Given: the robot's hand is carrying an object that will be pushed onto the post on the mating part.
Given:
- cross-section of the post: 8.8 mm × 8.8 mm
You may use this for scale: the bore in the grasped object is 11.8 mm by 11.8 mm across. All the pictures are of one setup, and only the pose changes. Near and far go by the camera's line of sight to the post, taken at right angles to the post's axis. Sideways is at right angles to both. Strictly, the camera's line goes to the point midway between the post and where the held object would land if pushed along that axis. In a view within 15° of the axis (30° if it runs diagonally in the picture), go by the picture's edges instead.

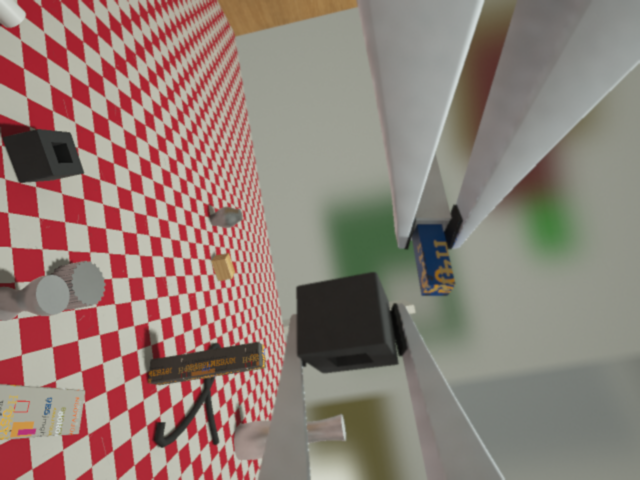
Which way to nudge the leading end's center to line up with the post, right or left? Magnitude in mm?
30 mm right
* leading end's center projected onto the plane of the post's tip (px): [344, 292]

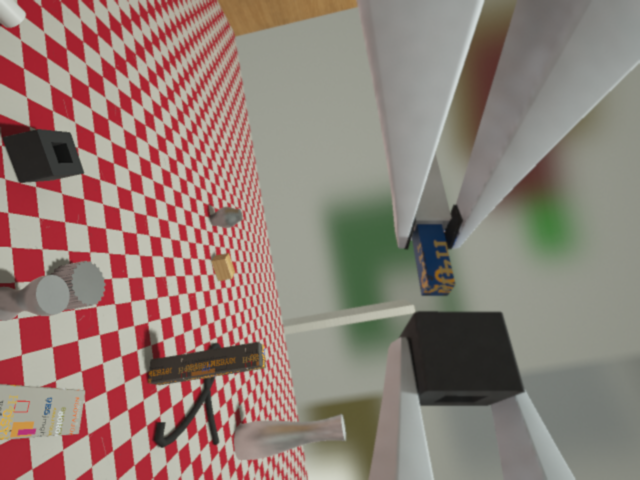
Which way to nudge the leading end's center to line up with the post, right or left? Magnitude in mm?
0 mm
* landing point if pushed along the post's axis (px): [439, 292]

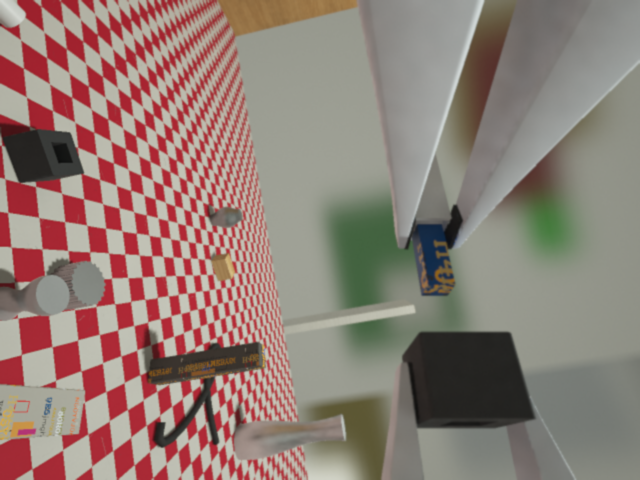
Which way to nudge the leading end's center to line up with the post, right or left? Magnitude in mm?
1 mm left
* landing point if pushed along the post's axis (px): [440, 290]

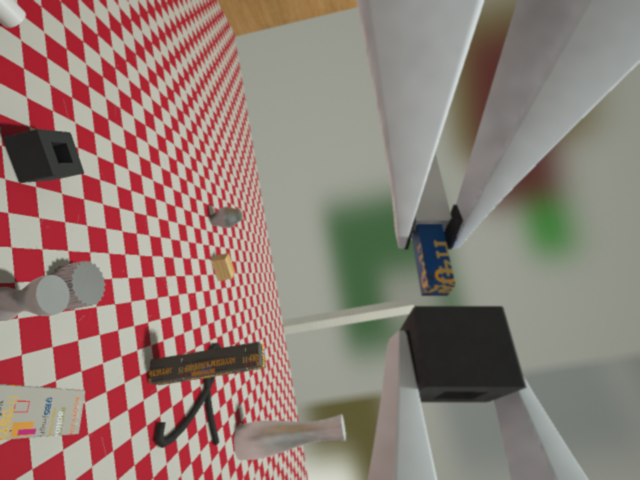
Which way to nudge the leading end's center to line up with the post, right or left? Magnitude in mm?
0 mm
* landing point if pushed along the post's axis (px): [439, 288]

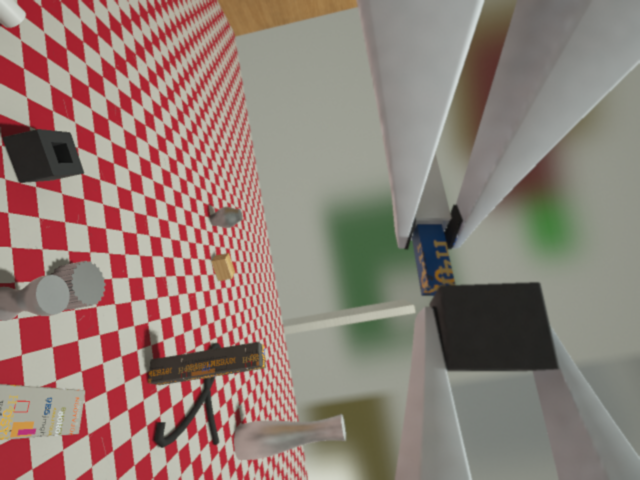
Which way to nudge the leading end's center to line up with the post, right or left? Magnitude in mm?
11 mm left
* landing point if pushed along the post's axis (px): [473, 276]

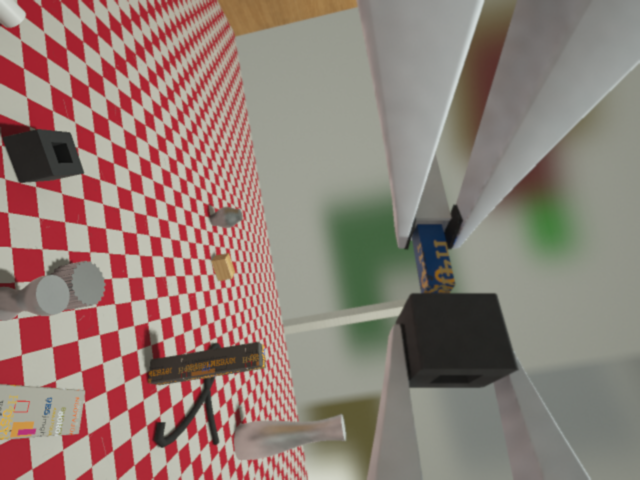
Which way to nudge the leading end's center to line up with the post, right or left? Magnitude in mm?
0 mm
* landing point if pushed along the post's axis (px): [438, 290]

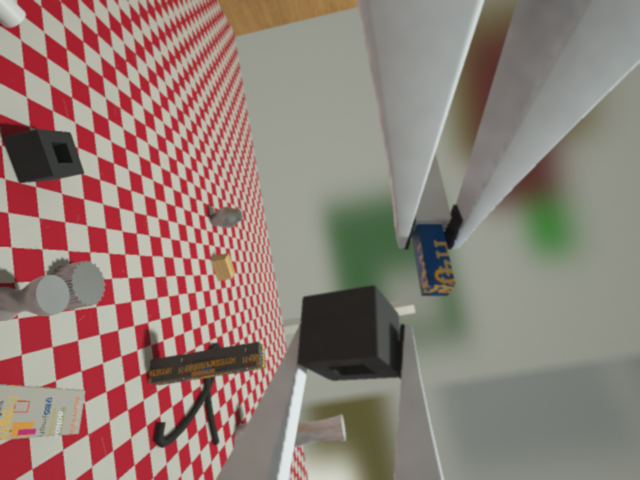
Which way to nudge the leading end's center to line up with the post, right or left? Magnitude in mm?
28 mm right
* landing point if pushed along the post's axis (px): [351, 298]
